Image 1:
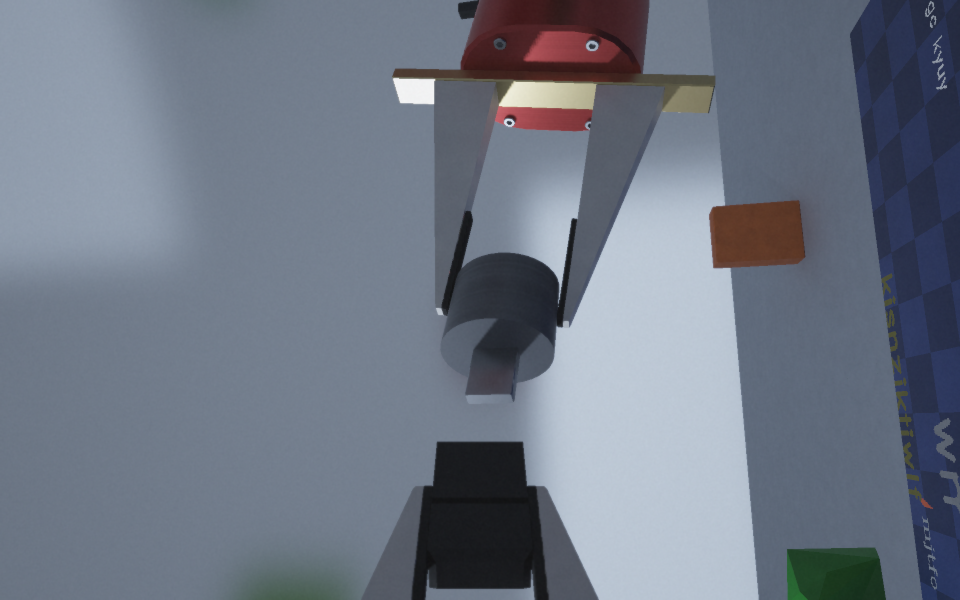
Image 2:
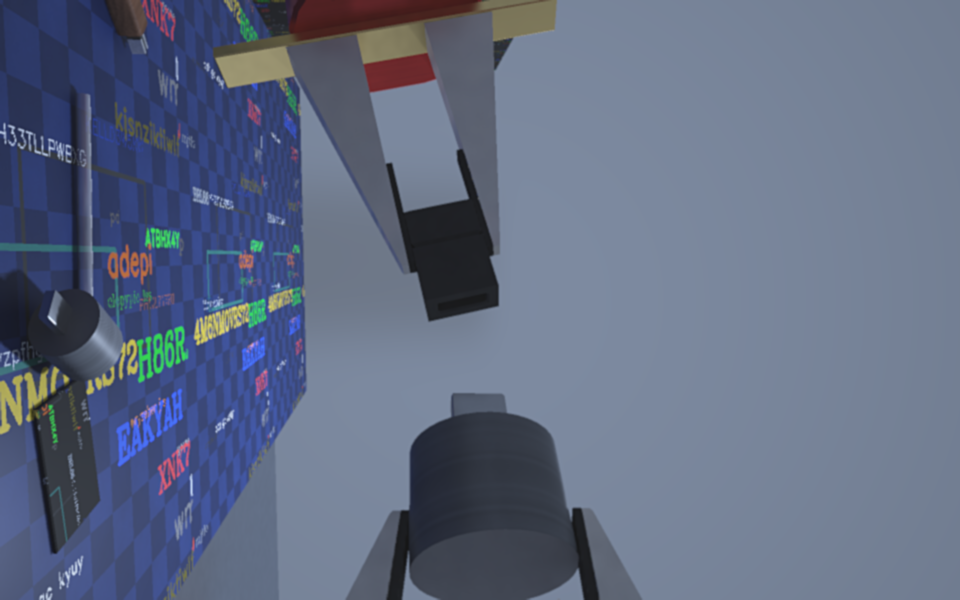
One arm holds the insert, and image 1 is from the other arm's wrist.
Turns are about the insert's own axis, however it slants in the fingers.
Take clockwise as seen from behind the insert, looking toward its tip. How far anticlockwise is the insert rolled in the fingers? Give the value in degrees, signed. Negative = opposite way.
-8

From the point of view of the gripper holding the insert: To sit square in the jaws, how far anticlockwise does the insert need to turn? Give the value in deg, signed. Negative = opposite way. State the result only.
8

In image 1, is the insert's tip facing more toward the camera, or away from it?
toward

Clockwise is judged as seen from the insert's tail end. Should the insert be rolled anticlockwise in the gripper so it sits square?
yes

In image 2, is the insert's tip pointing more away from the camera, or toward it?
away

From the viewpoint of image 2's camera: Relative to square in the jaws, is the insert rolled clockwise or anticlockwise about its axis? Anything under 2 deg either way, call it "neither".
clockwise
